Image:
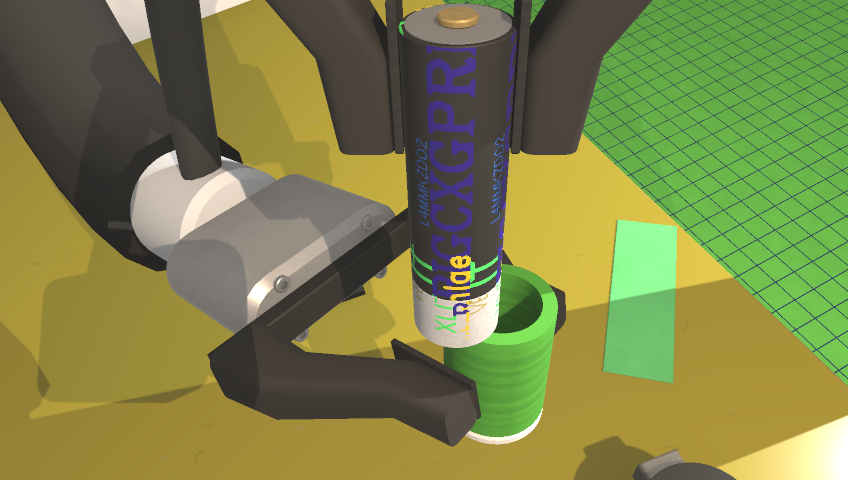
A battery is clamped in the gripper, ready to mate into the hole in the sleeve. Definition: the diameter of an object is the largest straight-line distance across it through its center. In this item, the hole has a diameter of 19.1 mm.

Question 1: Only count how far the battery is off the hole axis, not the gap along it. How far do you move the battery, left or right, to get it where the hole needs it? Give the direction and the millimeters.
10 mm right
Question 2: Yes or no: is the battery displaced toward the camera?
Yes
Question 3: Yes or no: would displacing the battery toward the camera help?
No
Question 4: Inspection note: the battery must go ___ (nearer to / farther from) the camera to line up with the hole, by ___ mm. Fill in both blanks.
Farther from, 6 mm
